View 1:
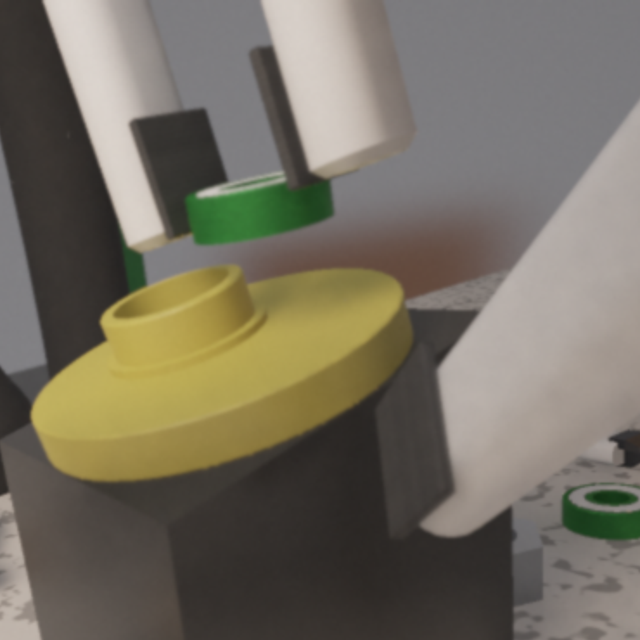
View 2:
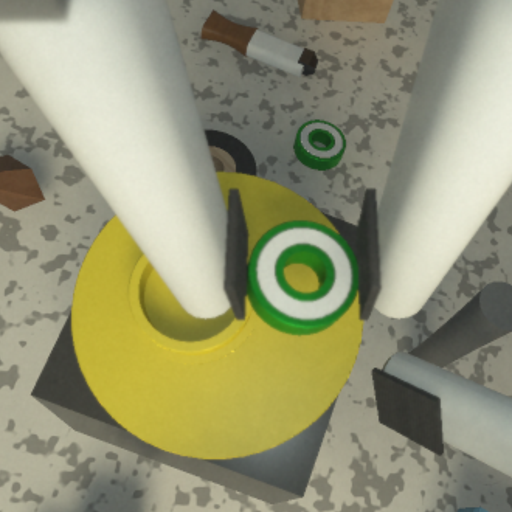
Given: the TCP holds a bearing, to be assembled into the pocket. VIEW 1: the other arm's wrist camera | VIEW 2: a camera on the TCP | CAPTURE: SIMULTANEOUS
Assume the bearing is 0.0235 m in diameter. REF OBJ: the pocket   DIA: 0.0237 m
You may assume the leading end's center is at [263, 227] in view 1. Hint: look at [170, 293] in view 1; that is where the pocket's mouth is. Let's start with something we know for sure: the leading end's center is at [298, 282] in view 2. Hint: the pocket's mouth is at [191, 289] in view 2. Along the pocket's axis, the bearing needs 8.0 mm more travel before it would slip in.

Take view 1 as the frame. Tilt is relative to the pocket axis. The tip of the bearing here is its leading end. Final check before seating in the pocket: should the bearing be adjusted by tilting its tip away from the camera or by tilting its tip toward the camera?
It should be adjusted by tilting its tip 2° away from the camera.

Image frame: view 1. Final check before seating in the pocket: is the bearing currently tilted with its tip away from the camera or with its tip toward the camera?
It is tilted with its tip 2° toward the camera.

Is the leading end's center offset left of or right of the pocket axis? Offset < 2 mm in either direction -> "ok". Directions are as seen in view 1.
right

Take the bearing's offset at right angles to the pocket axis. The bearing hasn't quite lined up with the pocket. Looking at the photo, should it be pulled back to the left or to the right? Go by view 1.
It should be pulled back to the left.

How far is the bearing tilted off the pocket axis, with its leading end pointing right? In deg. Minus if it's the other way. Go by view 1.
-8

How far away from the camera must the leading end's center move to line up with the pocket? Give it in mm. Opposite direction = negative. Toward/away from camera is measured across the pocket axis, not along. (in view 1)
14.0

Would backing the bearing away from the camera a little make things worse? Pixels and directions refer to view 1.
No

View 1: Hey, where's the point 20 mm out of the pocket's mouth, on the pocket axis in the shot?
[133, 189]

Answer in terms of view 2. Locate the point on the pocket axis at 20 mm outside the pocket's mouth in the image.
[182, 271]

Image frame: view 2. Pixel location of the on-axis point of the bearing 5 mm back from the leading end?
[303, 275]

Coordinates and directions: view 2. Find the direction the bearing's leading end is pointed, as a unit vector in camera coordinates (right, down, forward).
[-0.19, 0.32, 0.93]

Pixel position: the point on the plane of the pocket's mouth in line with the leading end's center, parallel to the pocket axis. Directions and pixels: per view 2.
[295, 289]

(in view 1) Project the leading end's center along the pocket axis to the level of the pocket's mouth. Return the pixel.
[276, 273]
